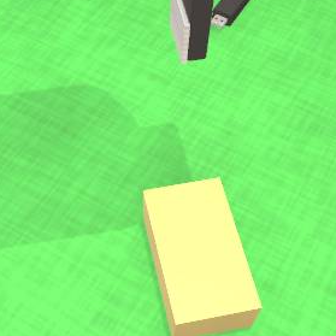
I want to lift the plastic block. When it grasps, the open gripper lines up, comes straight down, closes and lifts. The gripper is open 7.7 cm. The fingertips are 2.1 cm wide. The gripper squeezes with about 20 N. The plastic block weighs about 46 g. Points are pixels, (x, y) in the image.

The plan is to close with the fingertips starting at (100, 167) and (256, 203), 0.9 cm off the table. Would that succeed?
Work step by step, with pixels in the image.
Way in: clear.
The fingers overlap it by 1.3 cm from their tips.
They meet a corner or a slope.
That's too steep for friction to hold.
Answer: No.
